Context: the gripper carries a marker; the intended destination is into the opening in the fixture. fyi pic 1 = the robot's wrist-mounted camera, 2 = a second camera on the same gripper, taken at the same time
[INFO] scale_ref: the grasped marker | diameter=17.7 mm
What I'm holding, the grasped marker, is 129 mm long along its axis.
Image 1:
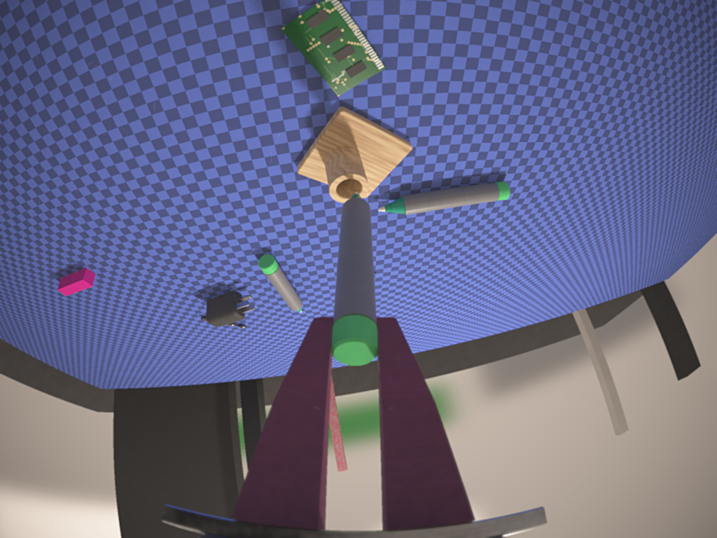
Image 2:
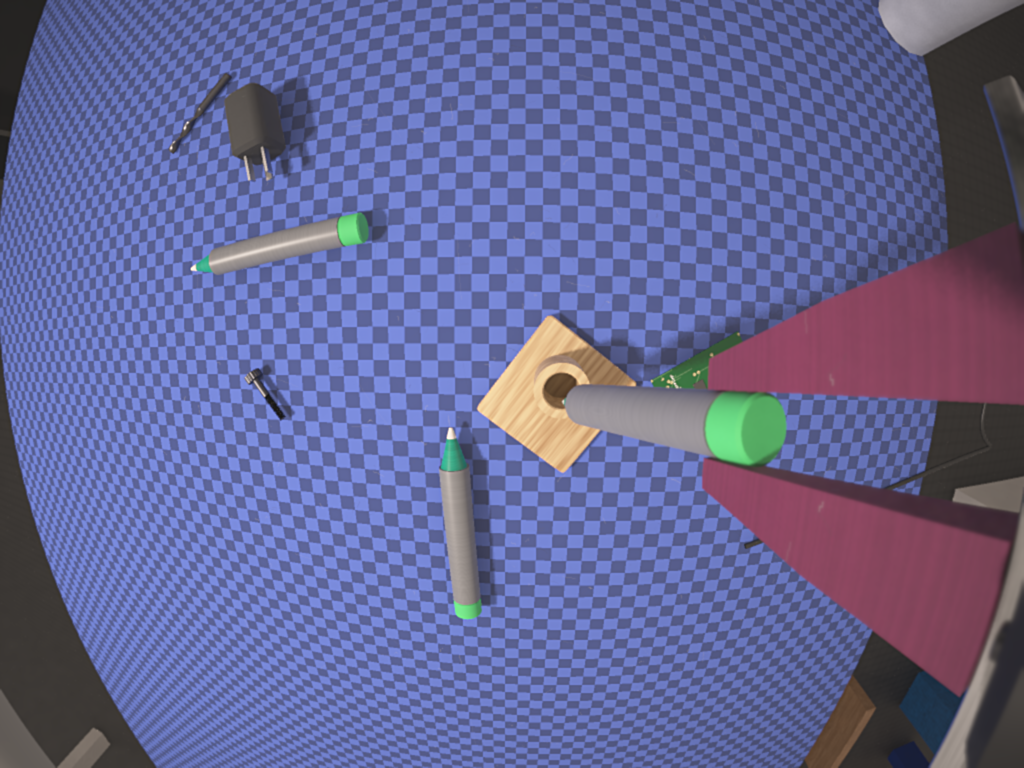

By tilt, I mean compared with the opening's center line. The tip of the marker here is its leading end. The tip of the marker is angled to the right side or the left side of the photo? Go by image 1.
It is angled to the right side.

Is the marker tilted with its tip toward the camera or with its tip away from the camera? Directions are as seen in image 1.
It's tilted 19° with its tip away from the camera.

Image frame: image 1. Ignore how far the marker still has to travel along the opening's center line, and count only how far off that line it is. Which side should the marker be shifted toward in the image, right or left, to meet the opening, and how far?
Left, 4.1 mm
